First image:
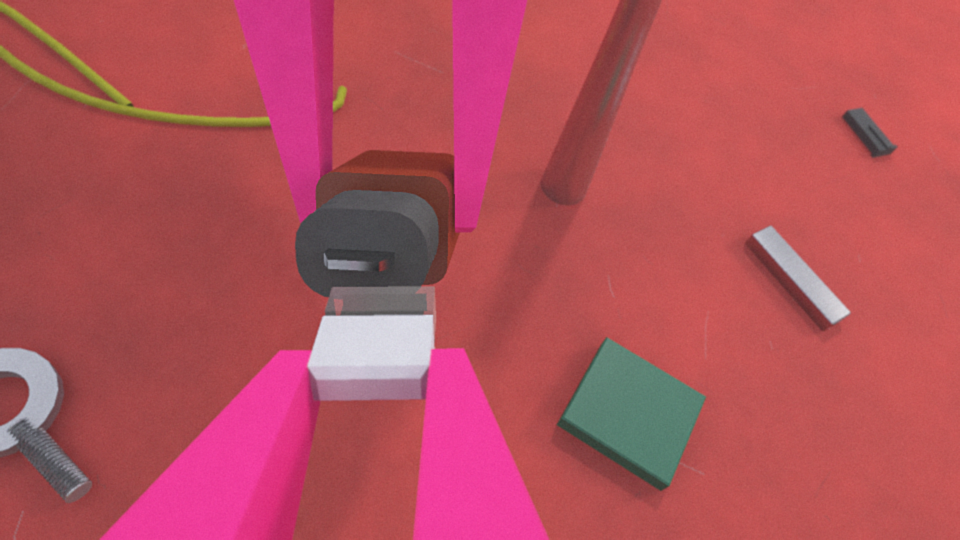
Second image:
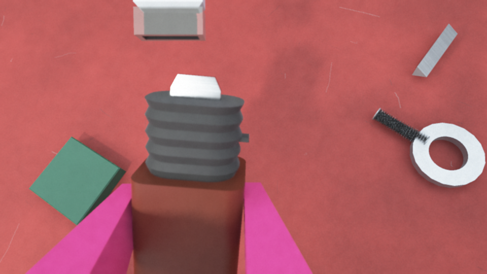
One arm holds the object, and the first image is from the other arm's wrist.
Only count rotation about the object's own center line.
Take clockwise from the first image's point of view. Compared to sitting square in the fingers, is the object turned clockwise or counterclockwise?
Clockwise

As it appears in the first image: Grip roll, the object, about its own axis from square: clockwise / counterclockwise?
Clockwise

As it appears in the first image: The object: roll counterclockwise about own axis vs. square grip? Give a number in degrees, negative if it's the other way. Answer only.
-2.1
